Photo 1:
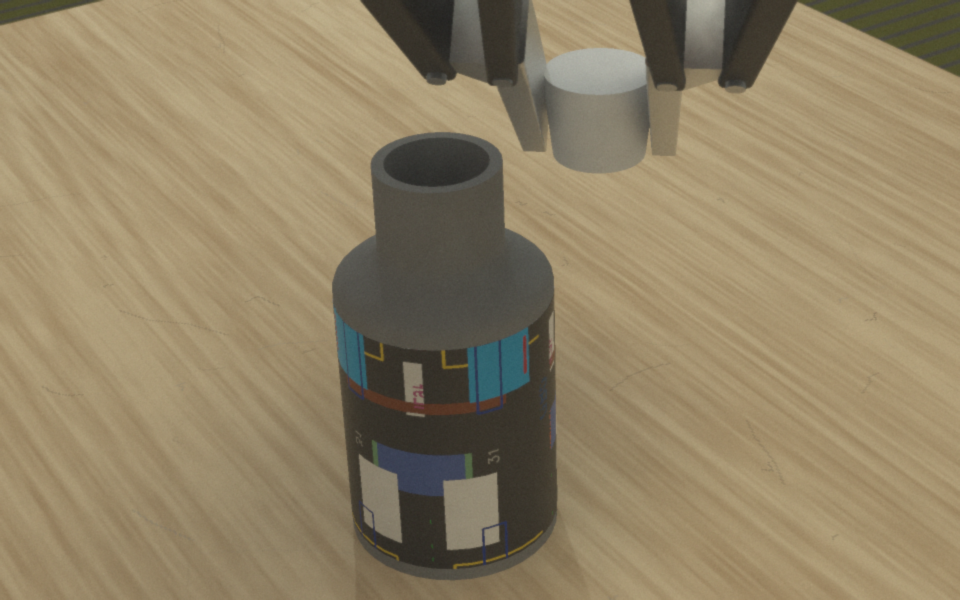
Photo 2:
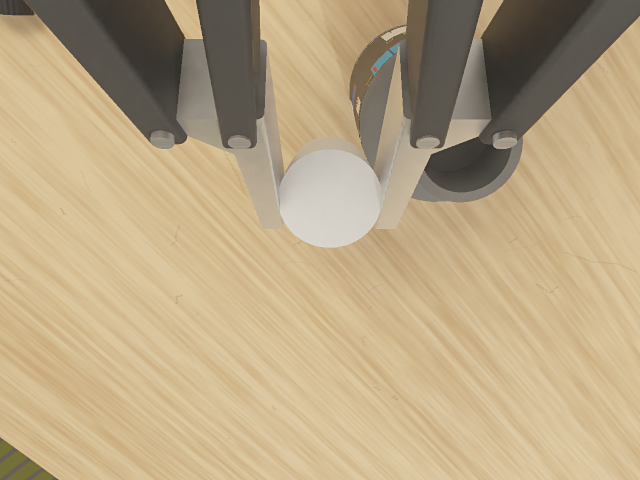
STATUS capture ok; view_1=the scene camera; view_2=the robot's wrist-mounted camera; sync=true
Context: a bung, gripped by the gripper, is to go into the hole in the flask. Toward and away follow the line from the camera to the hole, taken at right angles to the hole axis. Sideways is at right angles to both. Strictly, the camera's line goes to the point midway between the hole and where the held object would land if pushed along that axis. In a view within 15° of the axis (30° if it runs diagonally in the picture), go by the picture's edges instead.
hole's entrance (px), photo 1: (436, 161)
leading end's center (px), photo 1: (599, 151)
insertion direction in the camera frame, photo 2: [0.00, -0.40, 0.92]
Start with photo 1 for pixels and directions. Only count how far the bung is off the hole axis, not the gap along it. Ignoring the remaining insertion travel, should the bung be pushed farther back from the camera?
No.
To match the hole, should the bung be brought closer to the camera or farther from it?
Closer
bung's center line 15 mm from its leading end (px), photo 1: (599, 98)
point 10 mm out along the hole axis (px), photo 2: (474, 158)
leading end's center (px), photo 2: (328, 175)
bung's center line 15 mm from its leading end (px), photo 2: (329, 191)
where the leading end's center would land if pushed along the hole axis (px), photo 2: (328, 175)
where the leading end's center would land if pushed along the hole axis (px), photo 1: (599, 152)
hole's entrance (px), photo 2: (465, 149)
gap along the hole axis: 0 mm
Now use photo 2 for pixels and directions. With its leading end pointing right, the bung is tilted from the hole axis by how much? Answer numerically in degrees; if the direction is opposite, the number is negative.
0
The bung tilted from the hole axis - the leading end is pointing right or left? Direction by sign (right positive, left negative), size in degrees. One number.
0
